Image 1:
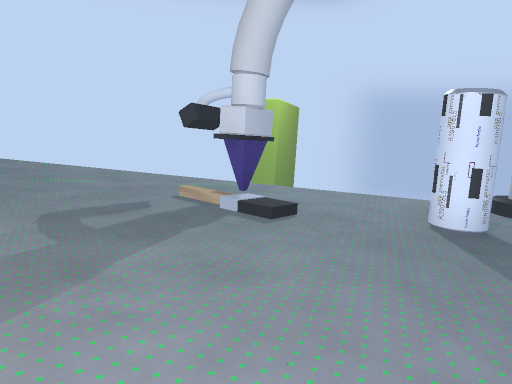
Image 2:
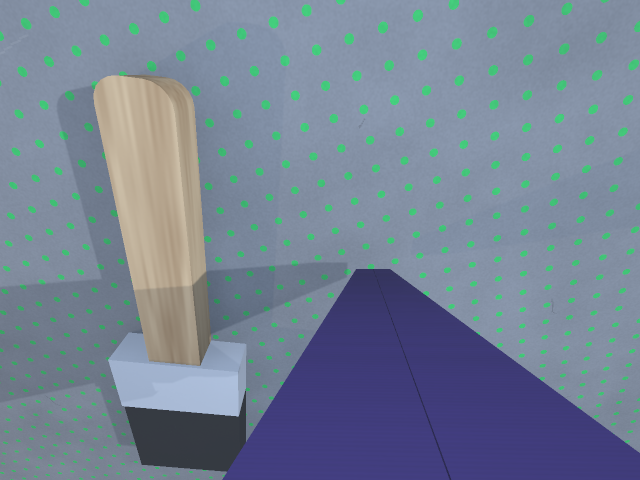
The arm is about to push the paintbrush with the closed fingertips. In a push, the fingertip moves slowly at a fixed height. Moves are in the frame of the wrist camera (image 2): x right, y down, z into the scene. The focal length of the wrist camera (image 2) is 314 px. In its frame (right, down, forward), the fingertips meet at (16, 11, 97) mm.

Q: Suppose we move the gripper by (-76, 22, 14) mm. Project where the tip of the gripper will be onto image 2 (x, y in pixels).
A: (149, 332)

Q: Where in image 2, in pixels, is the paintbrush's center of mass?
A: (182, 359)

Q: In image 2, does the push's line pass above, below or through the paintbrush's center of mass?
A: Above it

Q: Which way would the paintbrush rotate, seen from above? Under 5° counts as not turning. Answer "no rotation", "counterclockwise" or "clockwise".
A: counterclockwise
